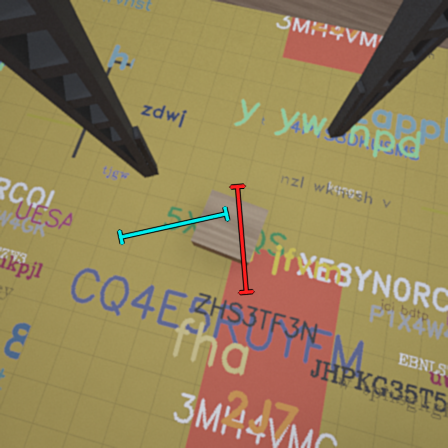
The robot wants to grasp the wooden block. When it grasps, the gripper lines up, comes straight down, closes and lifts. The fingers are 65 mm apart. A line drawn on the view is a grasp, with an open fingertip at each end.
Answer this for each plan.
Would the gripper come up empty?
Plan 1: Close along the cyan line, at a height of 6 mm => Yes
